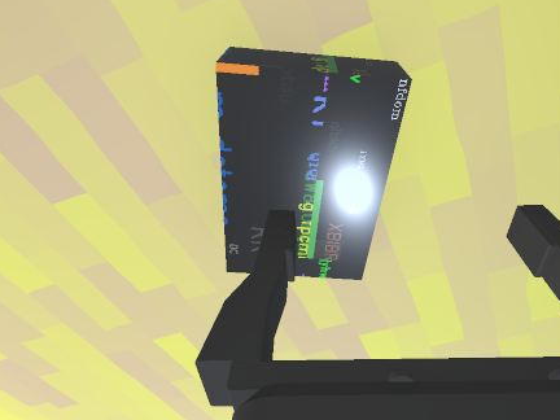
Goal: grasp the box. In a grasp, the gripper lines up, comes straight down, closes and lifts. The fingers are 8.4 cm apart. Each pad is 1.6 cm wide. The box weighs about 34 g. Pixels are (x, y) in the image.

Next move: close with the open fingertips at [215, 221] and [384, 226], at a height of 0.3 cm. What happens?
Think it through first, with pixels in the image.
Way in: clear.
The fingers overlap it by 1.9 cm from their tips.
Width at the pads: 6.4 cm
Once gripped, the pads press on it head-on.
Weight: about 34 g
Center of mass: [303, 176], 3.5 cm horizontally from the middle of where it's gripped
The pads can hold that.
Answer: It's held firmly, and lifts cleanly.
